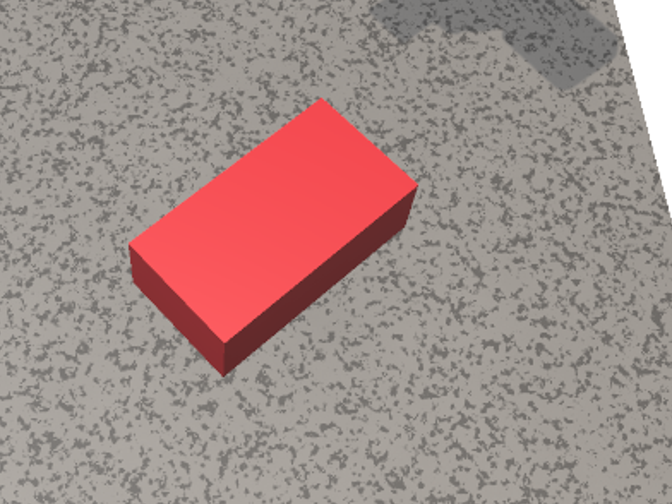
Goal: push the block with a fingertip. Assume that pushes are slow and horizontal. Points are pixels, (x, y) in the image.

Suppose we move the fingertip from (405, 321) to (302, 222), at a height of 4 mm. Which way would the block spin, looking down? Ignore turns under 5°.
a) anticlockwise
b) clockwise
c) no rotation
a
